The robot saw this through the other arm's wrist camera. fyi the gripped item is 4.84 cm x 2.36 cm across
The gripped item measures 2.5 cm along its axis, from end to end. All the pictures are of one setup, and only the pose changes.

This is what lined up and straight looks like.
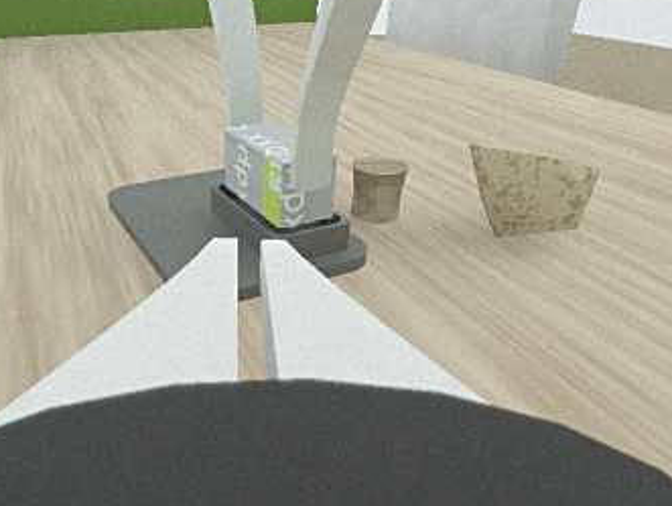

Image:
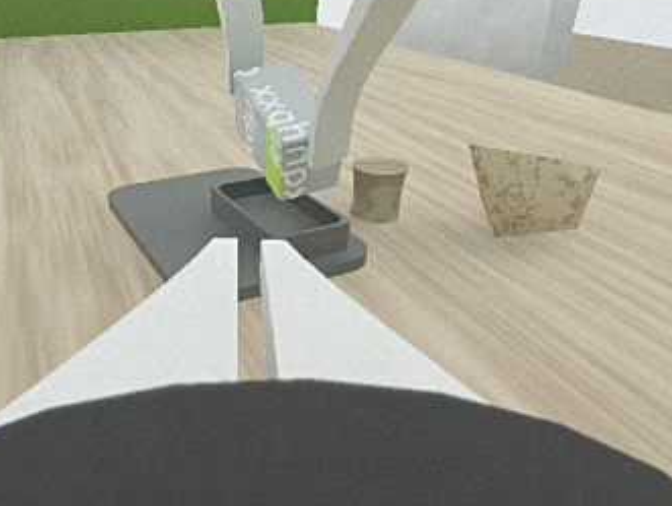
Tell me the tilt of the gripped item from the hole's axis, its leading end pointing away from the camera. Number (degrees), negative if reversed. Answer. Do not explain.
19.2

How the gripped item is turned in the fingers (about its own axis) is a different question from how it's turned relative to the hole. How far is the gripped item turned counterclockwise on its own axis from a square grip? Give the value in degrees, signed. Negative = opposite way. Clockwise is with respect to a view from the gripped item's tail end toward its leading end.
-10.7

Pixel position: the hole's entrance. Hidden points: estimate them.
(275, 202)

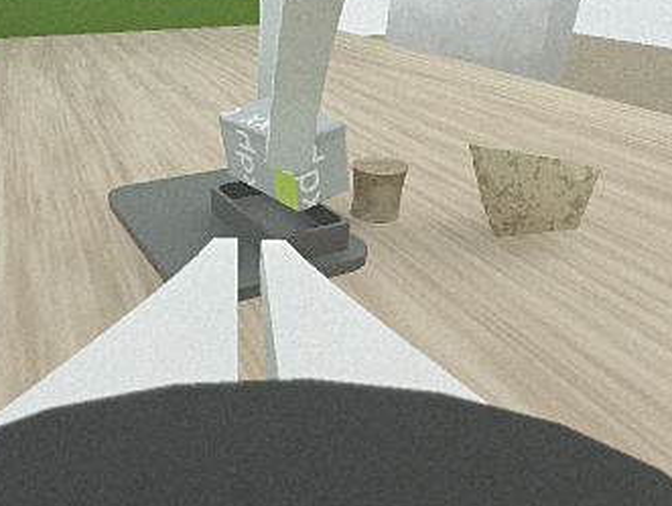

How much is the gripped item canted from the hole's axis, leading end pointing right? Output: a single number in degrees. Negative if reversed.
8.6

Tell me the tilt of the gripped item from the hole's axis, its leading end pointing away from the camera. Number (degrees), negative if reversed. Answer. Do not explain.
4.7

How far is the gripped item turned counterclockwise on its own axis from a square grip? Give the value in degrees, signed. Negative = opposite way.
28.6

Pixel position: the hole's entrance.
(275, 202)

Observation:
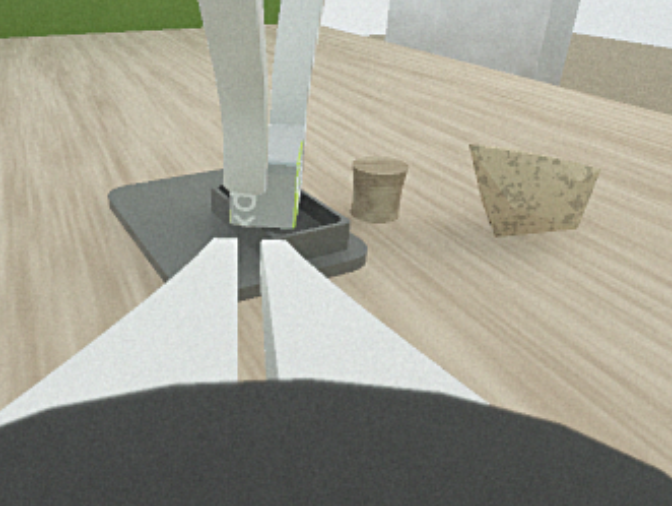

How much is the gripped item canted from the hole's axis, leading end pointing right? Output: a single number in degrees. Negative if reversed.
-1.0

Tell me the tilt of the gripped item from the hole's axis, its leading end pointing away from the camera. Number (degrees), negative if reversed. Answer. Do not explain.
-0.3

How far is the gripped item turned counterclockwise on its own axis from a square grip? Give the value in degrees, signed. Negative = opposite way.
10.9

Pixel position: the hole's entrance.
(275, 202)

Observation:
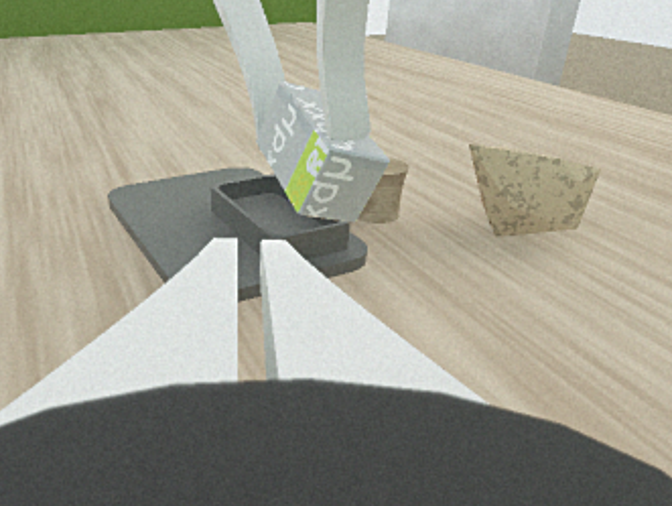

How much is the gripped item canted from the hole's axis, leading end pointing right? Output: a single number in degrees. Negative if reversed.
-20.9

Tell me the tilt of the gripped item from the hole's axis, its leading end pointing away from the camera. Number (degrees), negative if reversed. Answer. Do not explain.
5.6

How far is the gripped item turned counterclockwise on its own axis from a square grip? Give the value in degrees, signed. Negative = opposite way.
0.9

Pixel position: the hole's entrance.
(275, 202)

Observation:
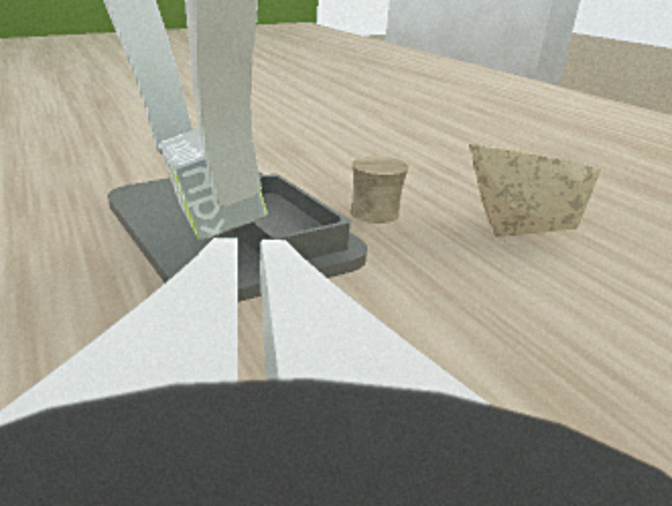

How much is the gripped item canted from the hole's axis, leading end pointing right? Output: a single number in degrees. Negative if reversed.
16.3

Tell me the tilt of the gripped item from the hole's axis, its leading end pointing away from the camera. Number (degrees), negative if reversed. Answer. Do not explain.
-3.9

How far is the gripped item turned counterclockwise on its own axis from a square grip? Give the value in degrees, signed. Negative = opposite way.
-10.4

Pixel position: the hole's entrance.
(275, 202)

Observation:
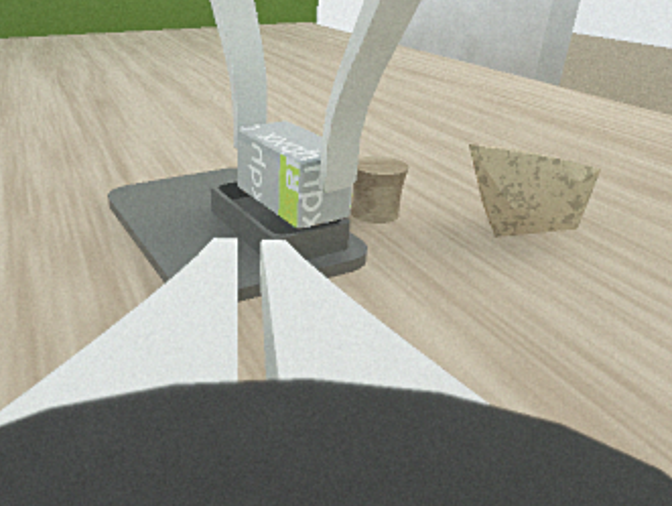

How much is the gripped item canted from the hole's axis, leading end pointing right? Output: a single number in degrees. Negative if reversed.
0.3

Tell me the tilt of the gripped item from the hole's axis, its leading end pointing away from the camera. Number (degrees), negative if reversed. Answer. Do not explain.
-0.7

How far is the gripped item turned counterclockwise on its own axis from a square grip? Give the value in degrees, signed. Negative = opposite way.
-7.2

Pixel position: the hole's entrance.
(275, 202)

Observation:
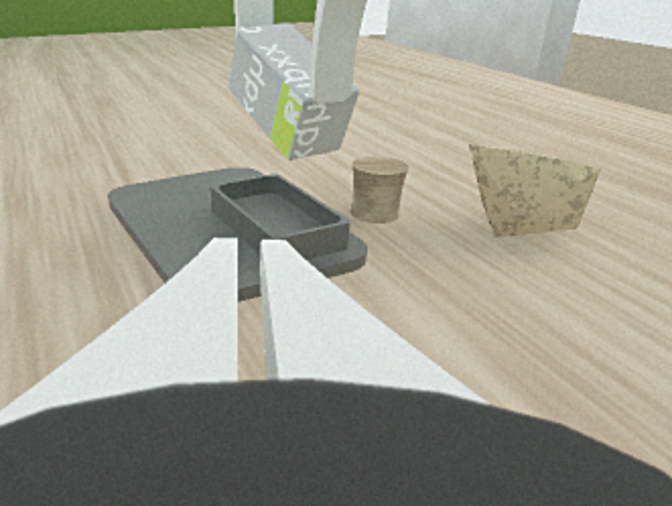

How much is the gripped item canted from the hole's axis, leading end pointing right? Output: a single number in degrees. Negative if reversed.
-10.3

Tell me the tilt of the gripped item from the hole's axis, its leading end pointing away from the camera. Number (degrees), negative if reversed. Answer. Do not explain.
17.9

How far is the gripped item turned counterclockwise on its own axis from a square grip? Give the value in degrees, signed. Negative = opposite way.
3.1

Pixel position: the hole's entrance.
(275, 202)
